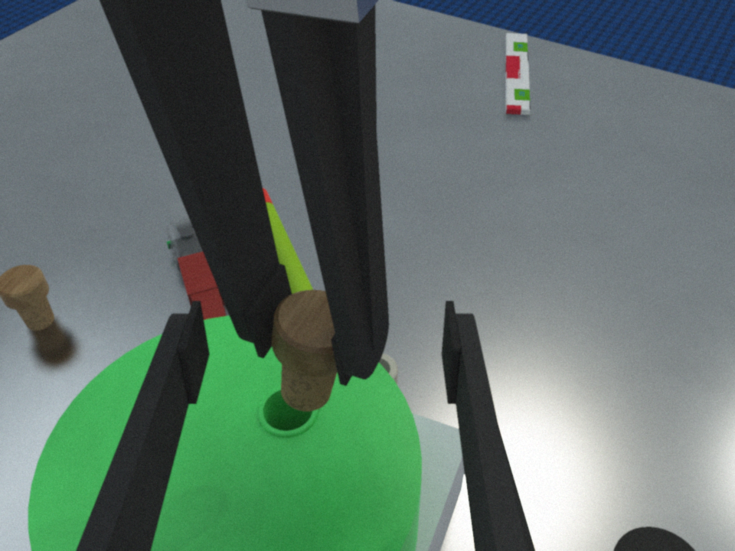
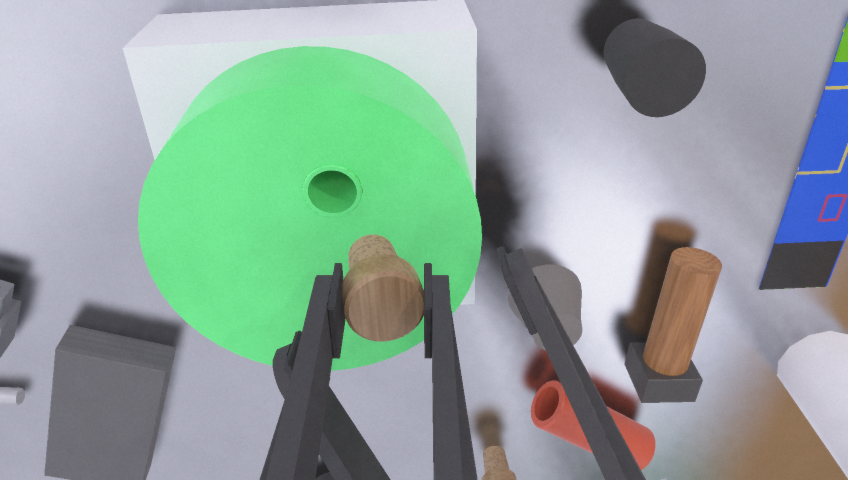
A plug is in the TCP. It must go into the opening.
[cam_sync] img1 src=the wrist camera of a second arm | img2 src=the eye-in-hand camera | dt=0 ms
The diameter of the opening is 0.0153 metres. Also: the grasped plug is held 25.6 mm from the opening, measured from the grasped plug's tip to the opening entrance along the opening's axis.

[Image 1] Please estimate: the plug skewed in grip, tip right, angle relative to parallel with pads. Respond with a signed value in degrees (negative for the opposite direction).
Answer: -11
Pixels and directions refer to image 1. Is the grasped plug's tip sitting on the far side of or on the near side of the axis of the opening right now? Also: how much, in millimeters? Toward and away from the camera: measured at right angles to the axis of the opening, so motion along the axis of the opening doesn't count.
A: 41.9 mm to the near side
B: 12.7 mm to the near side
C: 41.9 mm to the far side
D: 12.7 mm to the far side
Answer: B
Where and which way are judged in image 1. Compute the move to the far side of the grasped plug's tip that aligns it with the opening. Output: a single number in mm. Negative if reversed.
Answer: +12.7
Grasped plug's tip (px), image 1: (305, 390)
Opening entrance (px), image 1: (288, 409)
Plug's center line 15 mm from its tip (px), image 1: (311, 354)
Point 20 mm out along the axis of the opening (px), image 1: (281, 369)
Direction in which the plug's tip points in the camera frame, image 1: [-0.16, 0.71, 0.68]
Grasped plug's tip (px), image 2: (371, 255)
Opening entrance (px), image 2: (332, 192)
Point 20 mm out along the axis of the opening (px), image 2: (328, 226)
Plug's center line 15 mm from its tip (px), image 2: (378, 281)
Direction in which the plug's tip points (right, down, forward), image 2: [-0.20, -0.44, 0.87]
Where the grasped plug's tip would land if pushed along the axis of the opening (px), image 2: (372, 209)
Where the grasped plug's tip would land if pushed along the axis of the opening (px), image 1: (312, 441)
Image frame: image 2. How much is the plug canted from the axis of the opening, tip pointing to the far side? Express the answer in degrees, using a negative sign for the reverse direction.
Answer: +7
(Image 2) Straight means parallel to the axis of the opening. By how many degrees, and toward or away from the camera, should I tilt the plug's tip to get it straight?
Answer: 7 degrees, toward the camera.
